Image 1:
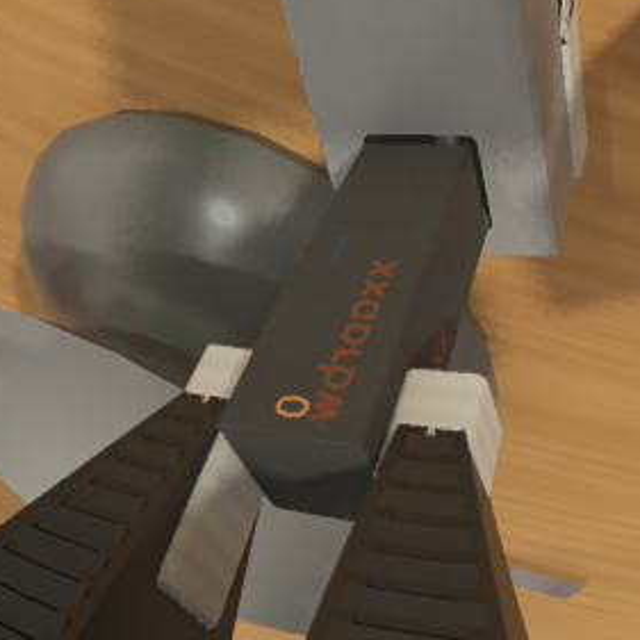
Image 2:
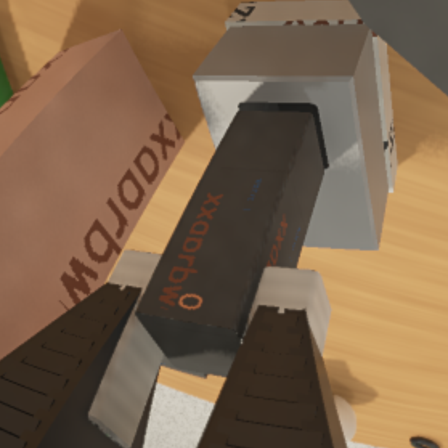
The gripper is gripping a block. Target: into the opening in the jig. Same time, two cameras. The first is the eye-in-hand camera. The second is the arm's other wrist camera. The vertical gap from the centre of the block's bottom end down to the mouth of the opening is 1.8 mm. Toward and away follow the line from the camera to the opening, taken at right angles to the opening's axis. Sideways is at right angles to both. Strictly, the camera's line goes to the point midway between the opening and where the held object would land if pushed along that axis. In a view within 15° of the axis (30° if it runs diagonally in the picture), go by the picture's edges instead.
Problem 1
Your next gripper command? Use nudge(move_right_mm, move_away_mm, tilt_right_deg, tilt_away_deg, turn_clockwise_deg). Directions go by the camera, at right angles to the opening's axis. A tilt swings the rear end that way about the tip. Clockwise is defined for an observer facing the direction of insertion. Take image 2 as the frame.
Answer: nudge(0.0, -0.2, 0, 0, 0)
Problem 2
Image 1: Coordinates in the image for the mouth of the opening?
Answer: (428, 184)
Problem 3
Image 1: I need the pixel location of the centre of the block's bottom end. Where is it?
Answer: (425, 191)
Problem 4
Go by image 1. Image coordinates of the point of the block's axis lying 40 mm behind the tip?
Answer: (323, 449)
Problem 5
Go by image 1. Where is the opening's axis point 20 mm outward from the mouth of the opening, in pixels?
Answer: (384, 292)
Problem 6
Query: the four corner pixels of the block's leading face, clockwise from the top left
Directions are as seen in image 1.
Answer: (360, 143), (470, 144), (488, 236), (385, 232)
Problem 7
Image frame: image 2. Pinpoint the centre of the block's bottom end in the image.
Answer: (280, 143)
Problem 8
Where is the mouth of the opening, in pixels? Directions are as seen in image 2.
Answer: (283, 137)
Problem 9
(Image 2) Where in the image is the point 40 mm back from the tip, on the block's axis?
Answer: (208, 329)
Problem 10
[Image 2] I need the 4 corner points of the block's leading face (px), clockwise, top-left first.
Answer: (235, 110), (312, 112), (325, 175), (253, 171)
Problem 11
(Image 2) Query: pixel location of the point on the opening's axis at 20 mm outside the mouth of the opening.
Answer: (251, 214)
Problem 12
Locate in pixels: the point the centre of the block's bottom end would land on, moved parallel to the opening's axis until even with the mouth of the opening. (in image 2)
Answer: (283, 137)
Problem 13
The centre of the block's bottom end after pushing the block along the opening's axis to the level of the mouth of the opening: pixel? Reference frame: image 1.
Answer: (428, 183)
